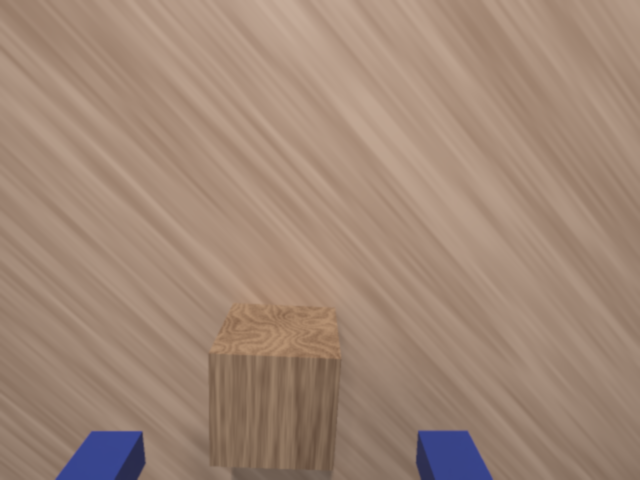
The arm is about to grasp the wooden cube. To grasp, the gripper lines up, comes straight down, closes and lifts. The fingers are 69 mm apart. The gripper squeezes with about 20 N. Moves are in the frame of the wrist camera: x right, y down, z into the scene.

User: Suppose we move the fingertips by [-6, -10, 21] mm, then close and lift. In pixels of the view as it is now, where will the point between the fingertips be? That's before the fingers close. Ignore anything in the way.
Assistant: [266, 378]

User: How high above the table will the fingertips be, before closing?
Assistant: 35 mm

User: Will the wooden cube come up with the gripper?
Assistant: Yes
